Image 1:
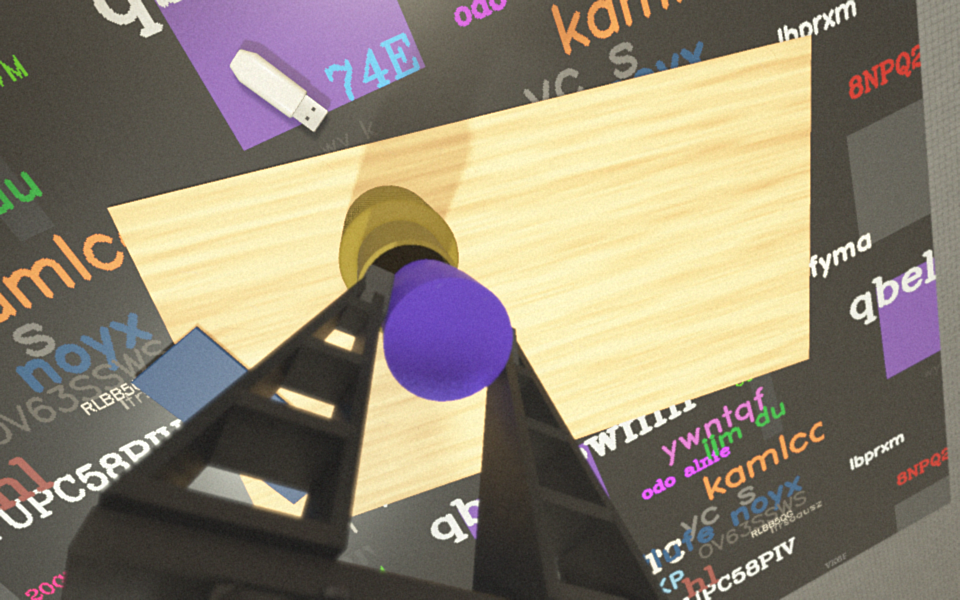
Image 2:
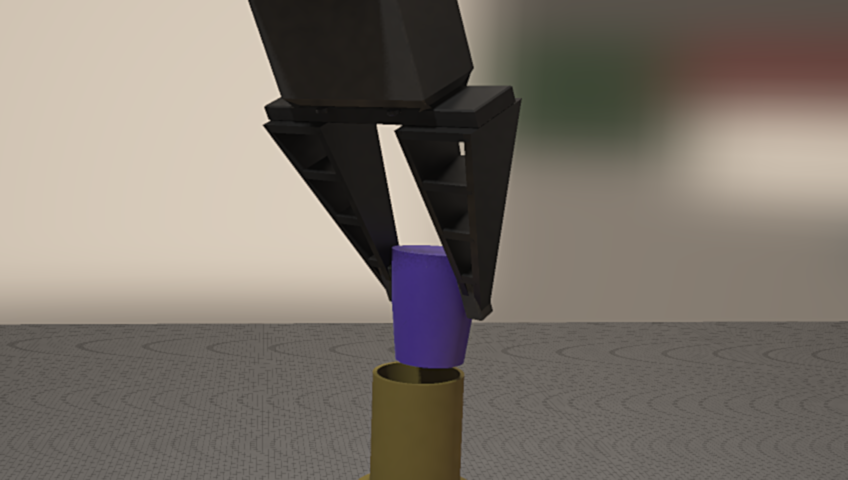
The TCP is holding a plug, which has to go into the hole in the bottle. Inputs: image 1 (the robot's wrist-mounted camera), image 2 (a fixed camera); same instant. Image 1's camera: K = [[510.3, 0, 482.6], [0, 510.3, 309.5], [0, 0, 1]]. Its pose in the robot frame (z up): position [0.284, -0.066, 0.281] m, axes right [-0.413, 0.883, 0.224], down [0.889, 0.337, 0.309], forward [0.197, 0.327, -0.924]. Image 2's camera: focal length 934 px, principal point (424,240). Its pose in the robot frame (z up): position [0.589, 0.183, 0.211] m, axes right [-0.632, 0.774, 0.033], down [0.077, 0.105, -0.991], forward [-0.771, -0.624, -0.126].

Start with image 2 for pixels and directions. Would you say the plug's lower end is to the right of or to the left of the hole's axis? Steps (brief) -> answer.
Leading end at (429,359), hole at (418,372)
Gap along the axis ≈ 5.6 mm
Pushed straight in, it lands at (429,374)
Its miss has a component of 10.6 px to the right
Scale that way ≈ 2.65 px/mm
Offset = 10.6 / 2.65 = 4.0 mm
=> right
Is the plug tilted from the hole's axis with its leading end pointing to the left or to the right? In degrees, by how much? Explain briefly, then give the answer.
Leading end at (429,359)
30 mm back along its center line: (434,280)
If it were straight, that would be at (432,280)
The difference has a component of 2.2 px to the right
At about 2.69 px/mm, that's 2.2 / 2.69 = 0.8 mm
Its rear end leans asin(0.8 / 30) = 2° that way, so its leading end points to the left
=> left, 2°
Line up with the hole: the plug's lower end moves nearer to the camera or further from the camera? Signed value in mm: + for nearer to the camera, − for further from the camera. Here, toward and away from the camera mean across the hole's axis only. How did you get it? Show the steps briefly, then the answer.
Image 2: leading end at (429,359), hole at (418,372)
Image 1: leading end at (426,299), hole at (410,291)
Let g be the gap along the axis, d the offset away from image 2's camera, and s the offset to the right in image 2
s ≈ 4.0 mm
In image 2 it looks 4.8 mm out along the axis: 0.96 g + 0.26 d = 4.8
In image 1 it looks 3.9 mm out along the axis: 0.29 g - 0.96 d + 0.03 s = 3.9
Solving: g = 5.6 mm, d = -2.2 mm
=> -2.2
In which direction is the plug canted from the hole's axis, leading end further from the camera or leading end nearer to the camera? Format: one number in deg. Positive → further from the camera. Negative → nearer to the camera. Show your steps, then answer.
If it were straight, the plug would be seen about 75° from end-on
It's seen about 77° from end-on
Its rear end leans 77 - 75 = 2° further from the camera, so its leading end points nearer to the camera
=> -2
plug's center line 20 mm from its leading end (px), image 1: (436,316)
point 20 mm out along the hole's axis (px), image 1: (417,310)
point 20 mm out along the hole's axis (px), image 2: (420,320)
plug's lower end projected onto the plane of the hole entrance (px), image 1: (424,294)
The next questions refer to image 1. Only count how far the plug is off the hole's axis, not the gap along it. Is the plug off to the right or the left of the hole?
It's off to the right.
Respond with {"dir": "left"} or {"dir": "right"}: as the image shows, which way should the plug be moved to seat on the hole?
{"dir": "left"}
